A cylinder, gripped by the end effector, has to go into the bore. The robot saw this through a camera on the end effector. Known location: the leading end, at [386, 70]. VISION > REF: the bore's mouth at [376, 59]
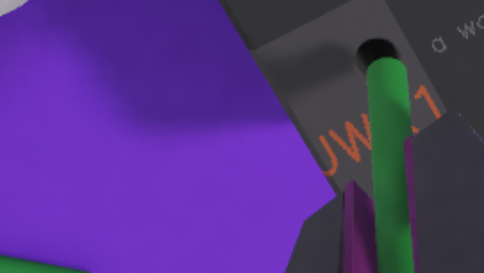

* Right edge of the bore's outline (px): [398, 58]
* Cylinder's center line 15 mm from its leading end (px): [394, 173]
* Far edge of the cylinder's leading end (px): [387, 85]
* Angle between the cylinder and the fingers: 20.5 degrees
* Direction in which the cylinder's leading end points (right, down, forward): [-0.03, -0.58, 0.82]
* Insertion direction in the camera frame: [0.00, -0.26, 0.97]
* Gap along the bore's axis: 5.1 mm
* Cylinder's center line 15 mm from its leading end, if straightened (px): [390, 129]
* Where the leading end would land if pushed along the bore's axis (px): [385, 53]
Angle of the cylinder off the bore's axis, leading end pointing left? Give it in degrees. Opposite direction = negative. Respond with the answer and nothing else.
0.8
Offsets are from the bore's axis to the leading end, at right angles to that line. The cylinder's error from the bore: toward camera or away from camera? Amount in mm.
Toward camera, 0.7 mm.
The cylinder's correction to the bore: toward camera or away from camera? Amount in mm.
Away from camera, 0.7 mm.
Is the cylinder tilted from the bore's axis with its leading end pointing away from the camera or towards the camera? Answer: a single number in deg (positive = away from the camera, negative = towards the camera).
-20.4
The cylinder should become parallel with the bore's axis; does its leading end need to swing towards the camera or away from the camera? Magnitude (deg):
20.4 degrees away
